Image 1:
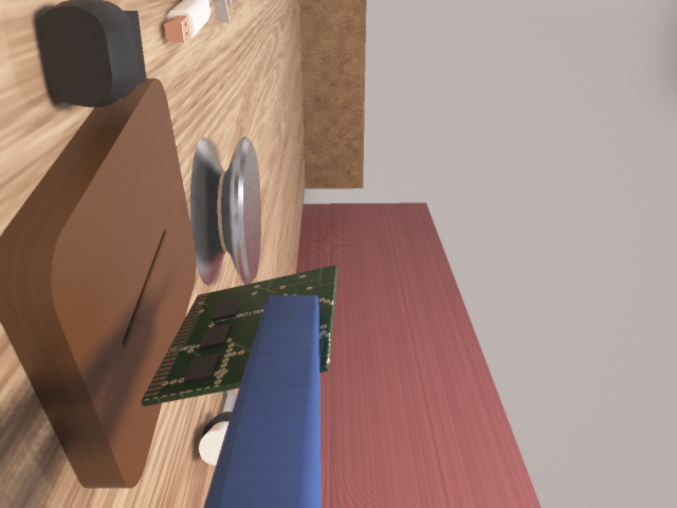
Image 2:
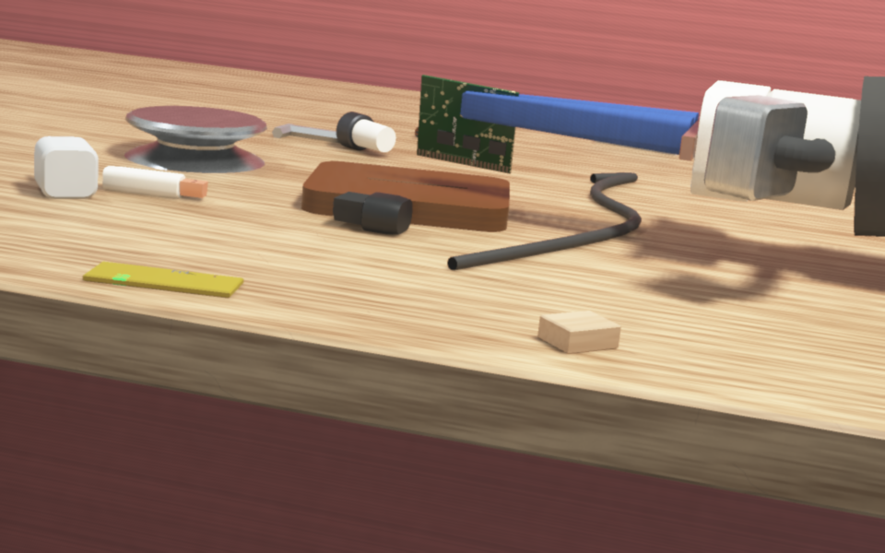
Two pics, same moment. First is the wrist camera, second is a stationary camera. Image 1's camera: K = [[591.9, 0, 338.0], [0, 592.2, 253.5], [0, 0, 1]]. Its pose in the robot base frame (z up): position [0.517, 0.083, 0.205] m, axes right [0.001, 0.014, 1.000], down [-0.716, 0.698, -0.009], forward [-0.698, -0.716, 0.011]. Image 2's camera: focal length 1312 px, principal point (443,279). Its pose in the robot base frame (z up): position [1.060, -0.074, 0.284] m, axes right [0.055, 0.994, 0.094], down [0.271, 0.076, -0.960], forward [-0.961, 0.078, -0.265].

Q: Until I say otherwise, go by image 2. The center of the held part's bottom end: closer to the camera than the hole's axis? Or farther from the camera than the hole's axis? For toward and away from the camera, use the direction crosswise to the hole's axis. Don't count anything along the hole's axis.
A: Farther
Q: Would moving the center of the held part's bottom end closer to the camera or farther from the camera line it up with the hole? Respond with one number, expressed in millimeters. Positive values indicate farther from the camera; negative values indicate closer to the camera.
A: -1.5
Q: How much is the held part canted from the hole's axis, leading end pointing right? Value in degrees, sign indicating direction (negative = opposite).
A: 1
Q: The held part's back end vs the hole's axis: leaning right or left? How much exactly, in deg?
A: 1 deg left
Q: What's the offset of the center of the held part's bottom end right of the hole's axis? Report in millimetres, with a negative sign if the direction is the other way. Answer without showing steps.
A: 23.0
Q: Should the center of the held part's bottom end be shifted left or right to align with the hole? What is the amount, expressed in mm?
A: 23.0 mm left
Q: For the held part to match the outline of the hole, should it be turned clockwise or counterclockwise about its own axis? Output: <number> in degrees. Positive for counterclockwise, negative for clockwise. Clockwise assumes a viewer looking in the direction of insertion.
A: 14
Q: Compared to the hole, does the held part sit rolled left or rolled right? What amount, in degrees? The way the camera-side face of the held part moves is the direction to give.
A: 14 deg left
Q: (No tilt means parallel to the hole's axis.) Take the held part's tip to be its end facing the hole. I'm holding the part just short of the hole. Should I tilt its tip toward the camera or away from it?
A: Toward the camera.
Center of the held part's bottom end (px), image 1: (173,342)
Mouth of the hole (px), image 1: (147,281)
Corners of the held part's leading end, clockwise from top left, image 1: (196,296), (198,300), (143,405), (141,399)
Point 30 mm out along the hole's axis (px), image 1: (248,280)
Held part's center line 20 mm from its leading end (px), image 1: (243,328)
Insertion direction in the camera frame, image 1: [-1.00, 0.01, -0.01]
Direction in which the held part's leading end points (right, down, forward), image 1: [-0.97, 0.21, 0.14]
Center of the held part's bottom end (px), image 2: (463,164)
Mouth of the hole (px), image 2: (417,183)
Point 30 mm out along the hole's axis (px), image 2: (422,126)
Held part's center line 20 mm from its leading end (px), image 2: (466,128)
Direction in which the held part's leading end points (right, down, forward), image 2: [-0.07, 0.86, 0.50]
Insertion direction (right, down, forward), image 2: [-0.09, 0.96, 0.26]
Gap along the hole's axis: 12.1 mm
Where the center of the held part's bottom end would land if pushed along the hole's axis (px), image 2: (461,186)
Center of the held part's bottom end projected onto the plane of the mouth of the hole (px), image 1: (129,343)
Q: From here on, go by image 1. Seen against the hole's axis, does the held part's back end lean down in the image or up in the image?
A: Up
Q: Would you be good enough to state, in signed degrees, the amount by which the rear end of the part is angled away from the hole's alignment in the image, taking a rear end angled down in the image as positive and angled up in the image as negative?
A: -11°
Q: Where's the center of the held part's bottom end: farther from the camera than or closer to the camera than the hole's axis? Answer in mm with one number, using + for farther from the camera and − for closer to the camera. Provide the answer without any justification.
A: -15.1
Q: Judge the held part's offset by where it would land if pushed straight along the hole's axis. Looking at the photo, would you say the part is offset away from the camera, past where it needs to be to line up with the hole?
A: No
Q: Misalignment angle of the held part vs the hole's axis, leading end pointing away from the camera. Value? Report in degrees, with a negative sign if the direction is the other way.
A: 10
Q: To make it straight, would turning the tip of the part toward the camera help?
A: Yes
